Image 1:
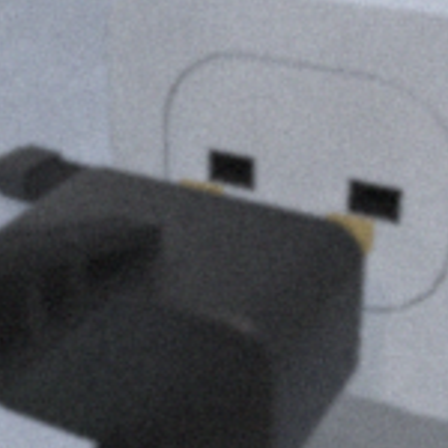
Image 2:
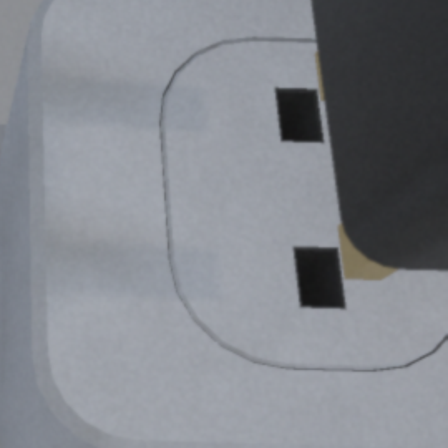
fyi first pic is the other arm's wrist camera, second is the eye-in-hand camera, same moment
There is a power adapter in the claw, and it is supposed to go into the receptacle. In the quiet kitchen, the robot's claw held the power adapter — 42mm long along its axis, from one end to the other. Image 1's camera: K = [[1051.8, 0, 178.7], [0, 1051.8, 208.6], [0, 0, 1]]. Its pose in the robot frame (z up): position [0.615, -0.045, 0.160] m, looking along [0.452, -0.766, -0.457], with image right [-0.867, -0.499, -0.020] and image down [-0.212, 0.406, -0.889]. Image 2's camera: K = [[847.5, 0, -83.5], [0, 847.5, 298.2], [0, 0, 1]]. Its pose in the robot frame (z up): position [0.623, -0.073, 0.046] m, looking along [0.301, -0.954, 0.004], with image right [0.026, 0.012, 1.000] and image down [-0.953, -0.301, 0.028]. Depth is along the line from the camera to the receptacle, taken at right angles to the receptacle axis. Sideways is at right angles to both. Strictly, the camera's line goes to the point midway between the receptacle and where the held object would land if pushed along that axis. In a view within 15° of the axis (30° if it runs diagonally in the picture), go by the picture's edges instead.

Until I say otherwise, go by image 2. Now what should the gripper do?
It's lined up and straight, so guide it straight in.
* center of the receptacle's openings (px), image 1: (300, 185)
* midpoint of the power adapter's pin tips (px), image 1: (276, 210)
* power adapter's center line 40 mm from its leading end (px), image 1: (115, 364)
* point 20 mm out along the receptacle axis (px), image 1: (236, 246)
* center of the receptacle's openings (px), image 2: (308, 193)
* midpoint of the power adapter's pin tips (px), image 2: (344, 164)
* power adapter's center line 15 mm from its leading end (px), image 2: (419, 94)
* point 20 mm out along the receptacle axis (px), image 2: (397, 111)
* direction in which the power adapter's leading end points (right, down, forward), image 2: [-0.01, 0.30, 0.95]
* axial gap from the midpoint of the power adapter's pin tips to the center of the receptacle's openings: 8.7 mm
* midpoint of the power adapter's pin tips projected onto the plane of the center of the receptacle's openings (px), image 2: (309, 196)
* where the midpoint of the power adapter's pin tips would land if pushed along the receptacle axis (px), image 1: (302, 185)
